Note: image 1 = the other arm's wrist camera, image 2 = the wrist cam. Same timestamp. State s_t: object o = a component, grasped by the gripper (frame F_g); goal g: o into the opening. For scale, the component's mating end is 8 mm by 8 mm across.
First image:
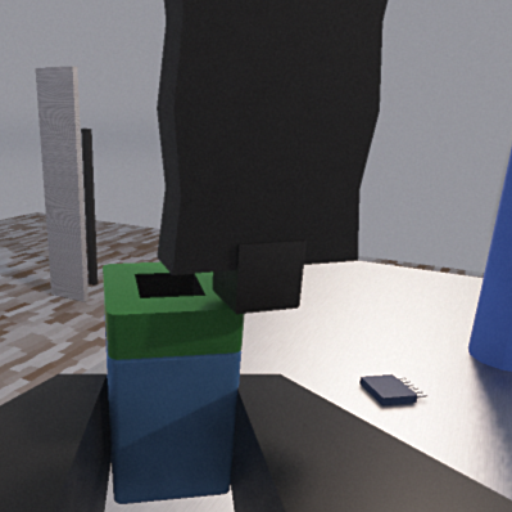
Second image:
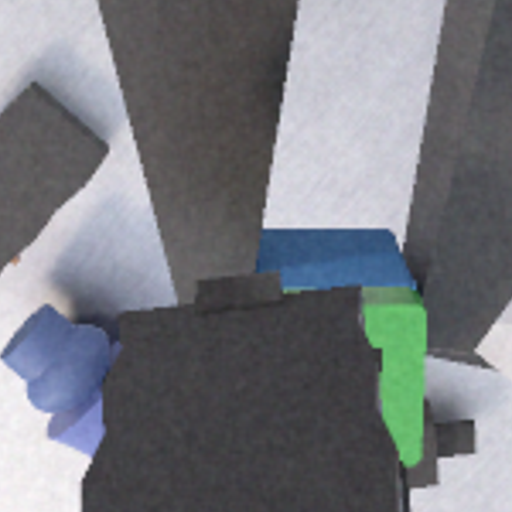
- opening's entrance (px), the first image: [168, 284]
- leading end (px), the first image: [254, 300]
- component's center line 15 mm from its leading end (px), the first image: [262, 173]
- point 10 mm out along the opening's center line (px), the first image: [169, 210]
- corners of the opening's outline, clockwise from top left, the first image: [134, 273], [193, 271], [206, 295], [139, 298]
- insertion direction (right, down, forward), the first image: [-0.02, 0.91, 0.42]
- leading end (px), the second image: [243, 312]
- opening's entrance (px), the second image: [338, 388]
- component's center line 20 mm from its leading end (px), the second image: [244, 401]
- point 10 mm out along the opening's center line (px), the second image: [345, 427]
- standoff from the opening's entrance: 0.9 mm
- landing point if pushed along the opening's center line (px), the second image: [243, 309]
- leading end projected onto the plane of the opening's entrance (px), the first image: [253, 307]
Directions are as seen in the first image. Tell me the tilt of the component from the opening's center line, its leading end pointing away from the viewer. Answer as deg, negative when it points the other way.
-4
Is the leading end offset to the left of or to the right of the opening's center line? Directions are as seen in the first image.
right
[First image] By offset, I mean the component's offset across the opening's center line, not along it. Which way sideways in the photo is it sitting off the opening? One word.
right
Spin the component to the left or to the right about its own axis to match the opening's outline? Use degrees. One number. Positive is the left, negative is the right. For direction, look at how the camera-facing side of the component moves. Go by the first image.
7
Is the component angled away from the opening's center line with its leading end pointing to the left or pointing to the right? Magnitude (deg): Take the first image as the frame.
right, 1°
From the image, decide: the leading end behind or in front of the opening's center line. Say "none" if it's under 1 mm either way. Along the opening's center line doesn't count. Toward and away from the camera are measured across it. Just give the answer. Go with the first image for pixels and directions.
in front
